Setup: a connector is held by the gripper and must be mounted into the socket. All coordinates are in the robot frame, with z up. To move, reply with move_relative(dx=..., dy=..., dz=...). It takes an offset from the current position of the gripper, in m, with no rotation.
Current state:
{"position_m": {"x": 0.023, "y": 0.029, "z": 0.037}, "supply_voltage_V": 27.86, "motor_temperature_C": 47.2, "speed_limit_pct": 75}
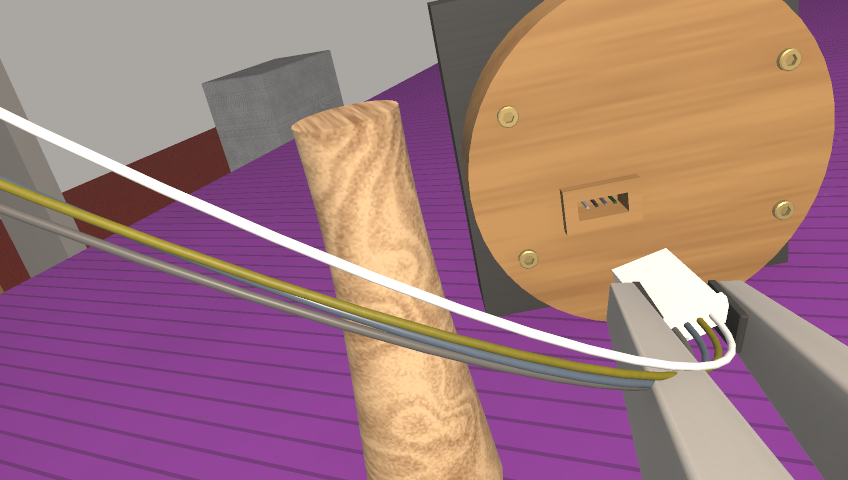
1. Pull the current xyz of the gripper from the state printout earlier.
{"x": 0.023, "y": 0.029, "z": 0.037}
